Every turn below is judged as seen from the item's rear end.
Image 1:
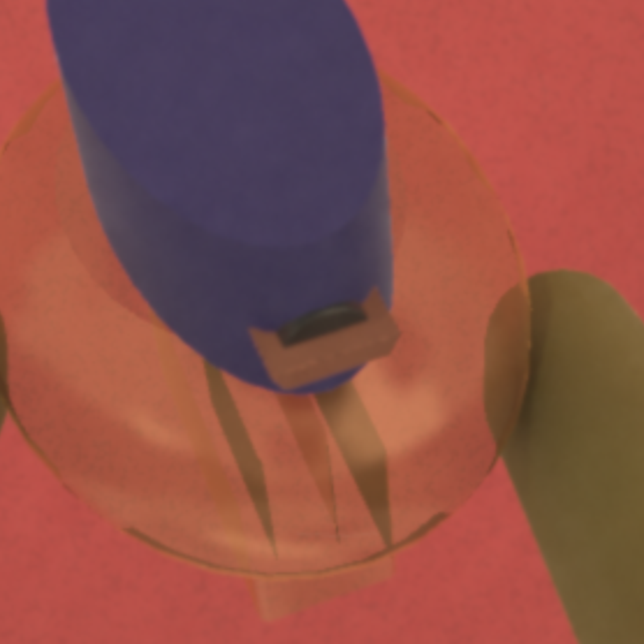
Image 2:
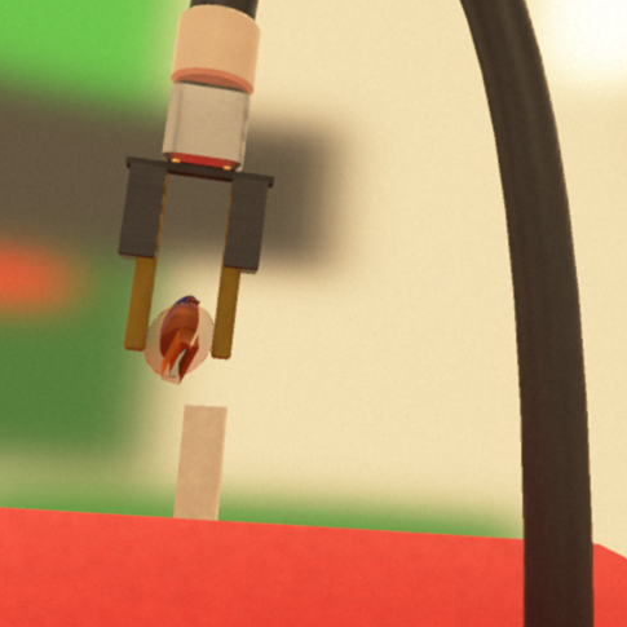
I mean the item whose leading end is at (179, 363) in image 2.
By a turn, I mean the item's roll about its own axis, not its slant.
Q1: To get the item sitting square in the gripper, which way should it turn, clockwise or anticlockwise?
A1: Clockwise
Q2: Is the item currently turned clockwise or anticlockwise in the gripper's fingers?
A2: Anticlockwise
